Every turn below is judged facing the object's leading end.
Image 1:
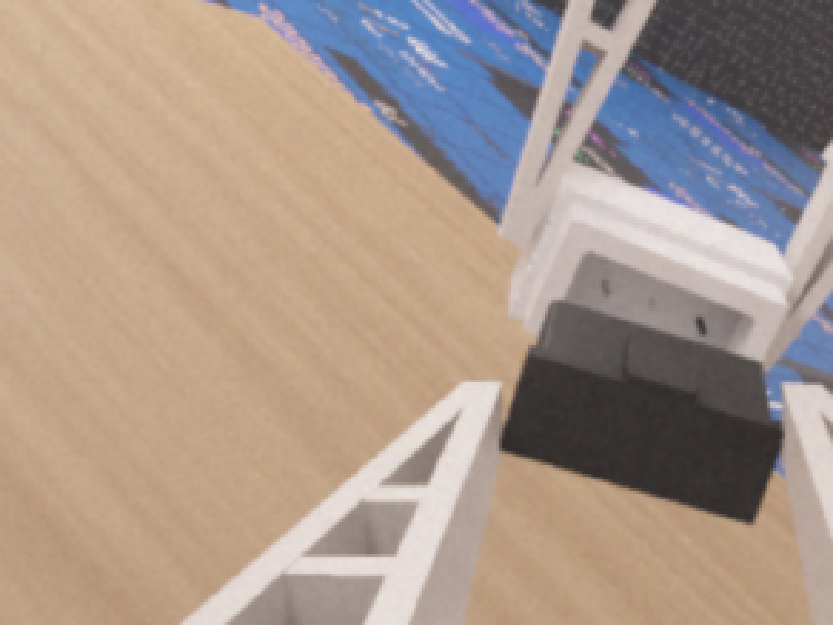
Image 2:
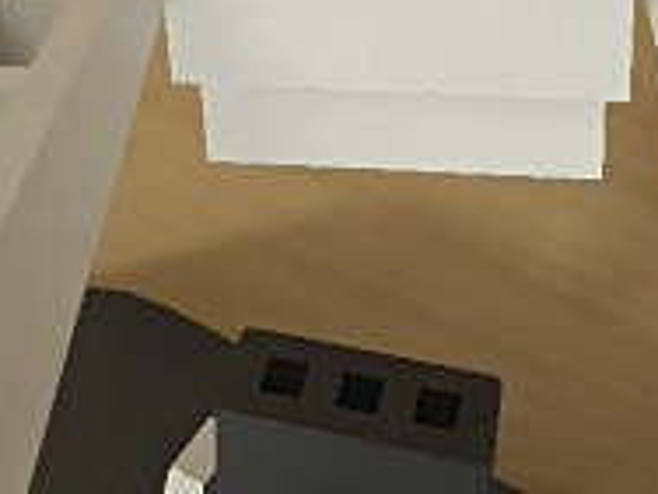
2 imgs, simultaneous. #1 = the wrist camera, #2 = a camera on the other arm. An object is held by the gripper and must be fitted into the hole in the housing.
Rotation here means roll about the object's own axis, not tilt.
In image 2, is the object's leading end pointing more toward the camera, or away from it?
toward
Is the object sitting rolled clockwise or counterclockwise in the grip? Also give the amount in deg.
counterclockwise, 17 degrees
